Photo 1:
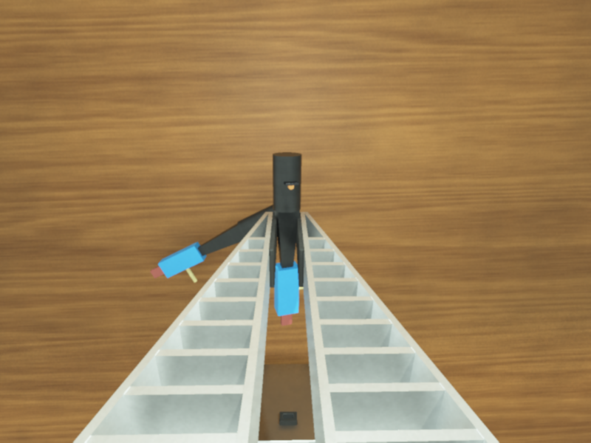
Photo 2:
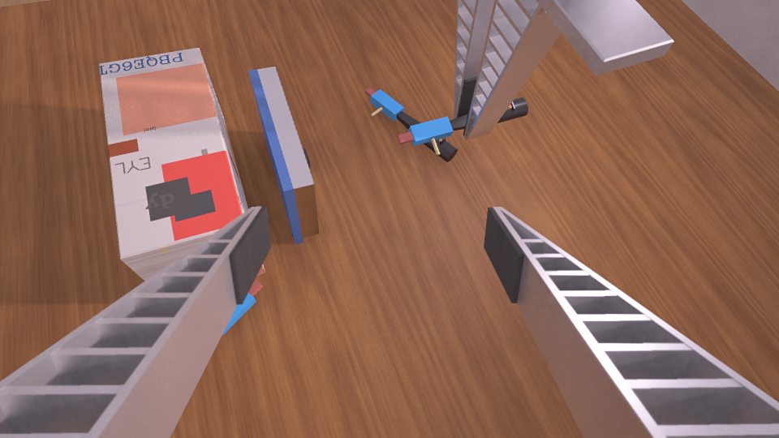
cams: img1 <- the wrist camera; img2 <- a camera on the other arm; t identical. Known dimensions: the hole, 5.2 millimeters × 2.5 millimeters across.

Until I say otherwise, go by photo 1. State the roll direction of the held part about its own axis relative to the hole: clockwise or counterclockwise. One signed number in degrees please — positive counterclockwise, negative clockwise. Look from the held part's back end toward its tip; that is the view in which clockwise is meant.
16
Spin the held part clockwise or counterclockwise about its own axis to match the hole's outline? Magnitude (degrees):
16° clockwise
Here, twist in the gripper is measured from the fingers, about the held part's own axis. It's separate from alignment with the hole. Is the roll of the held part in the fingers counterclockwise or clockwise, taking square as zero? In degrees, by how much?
16° counterclockwise
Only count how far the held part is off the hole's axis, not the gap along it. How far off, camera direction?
3.0 mm too far from the camera.
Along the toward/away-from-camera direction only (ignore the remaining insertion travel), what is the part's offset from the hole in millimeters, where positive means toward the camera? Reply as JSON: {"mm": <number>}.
{"mm": -3.0}
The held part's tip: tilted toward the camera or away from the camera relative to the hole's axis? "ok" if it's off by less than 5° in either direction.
ok
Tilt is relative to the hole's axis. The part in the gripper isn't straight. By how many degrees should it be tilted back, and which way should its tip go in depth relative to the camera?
4°, tip toward the camera
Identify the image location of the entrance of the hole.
[288, 416]
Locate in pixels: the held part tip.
[286, 323]
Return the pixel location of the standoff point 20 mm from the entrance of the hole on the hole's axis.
[288, 382]
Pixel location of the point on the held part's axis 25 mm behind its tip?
[286, 274]
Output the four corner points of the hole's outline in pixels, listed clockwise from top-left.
[282, 413], [293, 413], [293, 418], [282, 418]
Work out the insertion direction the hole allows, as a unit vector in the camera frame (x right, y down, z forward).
[-0.01, 0.96, 0.29]
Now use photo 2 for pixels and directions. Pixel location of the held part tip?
[399, 139]
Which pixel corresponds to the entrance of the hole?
[308, 158]
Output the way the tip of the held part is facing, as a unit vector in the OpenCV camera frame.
[-0.94, 0.28, -0.19]
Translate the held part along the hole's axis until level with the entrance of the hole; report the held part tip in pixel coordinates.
[308, 160]
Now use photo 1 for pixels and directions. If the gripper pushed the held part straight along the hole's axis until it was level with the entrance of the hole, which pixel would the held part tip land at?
[286, 410]
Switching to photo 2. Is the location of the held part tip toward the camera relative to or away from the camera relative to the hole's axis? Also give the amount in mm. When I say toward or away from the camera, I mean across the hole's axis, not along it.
2.9 mm away
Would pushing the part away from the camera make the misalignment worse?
Yes
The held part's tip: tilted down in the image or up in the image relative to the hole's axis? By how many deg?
2° down
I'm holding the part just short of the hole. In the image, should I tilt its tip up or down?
Up
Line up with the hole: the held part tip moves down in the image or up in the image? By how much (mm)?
1.0 mm up
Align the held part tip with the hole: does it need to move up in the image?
yes
